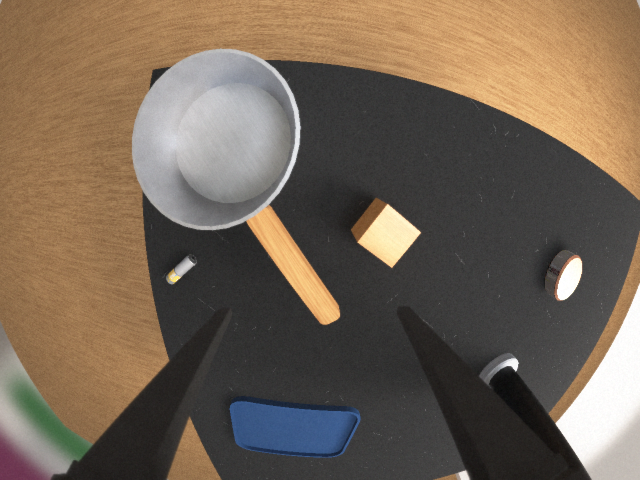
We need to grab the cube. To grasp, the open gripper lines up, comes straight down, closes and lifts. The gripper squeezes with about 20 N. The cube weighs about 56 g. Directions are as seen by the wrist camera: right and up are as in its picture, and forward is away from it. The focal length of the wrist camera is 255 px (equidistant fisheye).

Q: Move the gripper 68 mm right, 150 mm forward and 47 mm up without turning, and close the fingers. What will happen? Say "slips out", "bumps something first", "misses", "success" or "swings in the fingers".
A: success

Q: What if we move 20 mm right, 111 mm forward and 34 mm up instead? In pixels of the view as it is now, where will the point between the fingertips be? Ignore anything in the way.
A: (340, 238)

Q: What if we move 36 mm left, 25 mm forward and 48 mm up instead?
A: (248, 211)
